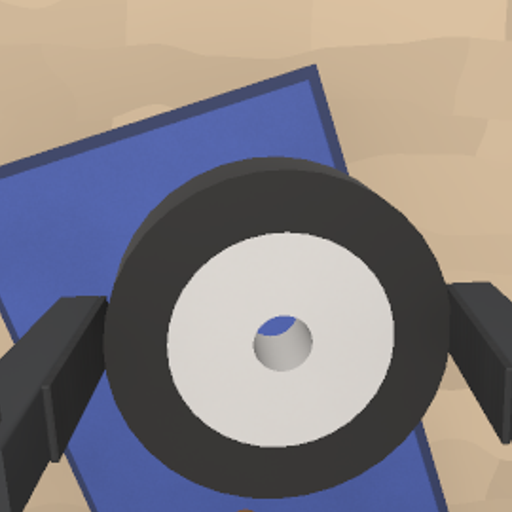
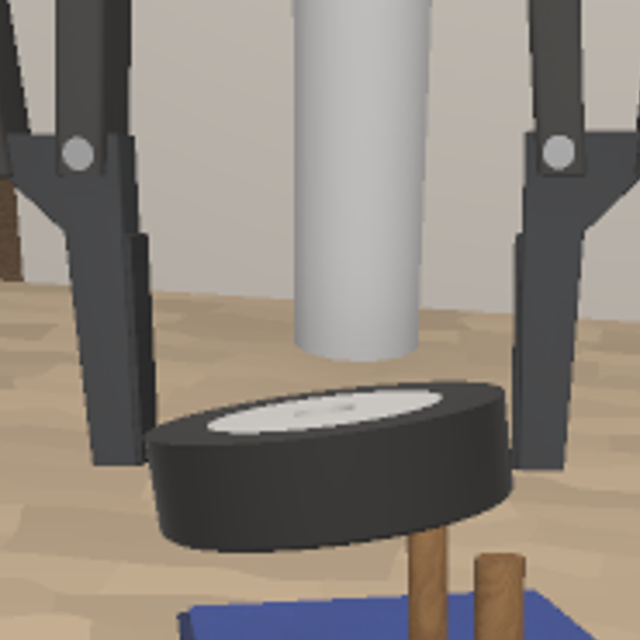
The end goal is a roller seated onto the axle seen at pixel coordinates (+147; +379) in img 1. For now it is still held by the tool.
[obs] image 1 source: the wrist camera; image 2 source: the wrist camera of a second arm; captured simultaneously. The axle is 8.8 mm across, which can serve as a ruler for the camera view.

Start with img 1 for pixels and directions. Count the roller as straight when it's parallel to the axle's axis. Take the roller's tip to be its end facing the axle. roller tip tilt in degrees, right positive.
-6
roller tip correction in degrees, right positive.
6
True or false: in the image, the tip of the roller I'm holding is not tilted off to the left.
False
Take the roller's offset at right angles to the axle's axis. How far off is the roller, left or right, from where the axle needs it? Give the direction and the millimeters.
20.9 mm right
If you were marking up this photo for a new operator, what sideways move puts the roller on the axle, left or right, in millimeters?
Left, 20.9 mm
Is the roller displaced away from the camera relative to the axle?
No
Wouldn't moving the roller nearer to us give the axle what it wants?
No
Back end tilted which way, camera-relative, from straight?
Toward the camera.
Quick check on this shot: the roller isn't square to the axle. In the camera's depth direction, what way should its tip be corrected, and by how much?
Toward the camera, 3°
